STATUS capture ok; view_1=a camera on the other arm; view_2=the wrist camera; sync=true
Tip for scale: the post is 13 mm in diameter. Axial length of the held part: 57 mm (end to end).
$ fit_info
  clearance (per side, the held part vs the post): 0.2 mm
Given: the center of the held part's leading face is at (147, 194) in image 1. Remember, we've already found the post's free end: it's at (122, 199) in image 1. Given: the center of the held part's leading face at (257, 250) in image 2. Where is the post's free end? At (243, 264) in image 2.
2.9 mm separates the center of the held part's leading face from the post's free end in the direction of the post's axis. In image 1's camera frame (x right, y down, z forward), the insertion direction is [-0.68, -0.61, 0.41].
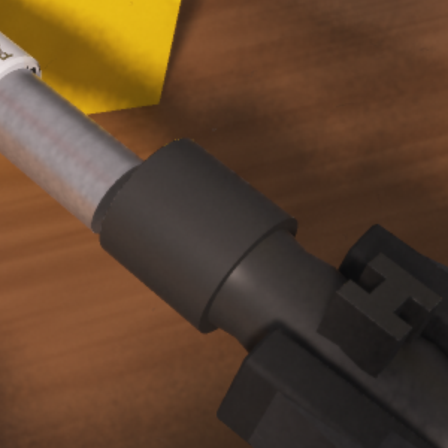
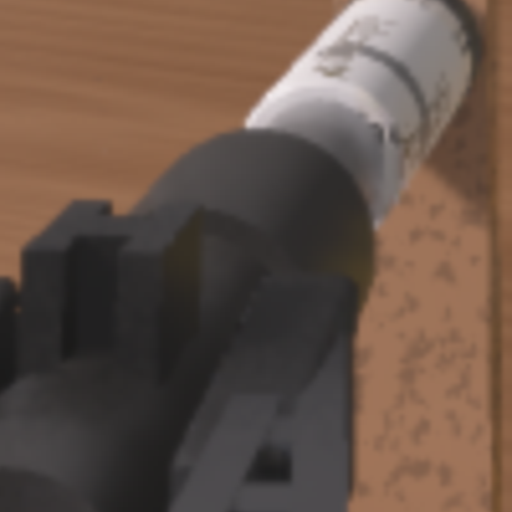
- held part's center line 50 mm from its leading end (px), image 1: (428, 422)
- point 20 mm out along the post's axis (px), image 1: (223, 282)
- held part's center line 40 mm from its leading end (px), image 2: (95, 470)
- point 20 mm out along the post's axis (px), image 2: (170, 360)
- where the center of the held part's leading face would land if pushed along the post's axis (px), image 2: (266, 238)
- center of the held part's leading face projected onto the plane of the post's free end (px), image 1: (133, 183)
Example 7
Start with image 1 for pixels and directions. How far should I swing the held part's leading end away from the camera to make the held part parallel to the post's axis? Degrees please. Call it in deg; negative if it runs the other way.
0
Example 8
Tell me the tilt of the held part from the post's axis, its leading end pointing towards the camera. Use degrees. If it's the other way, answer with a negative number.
0
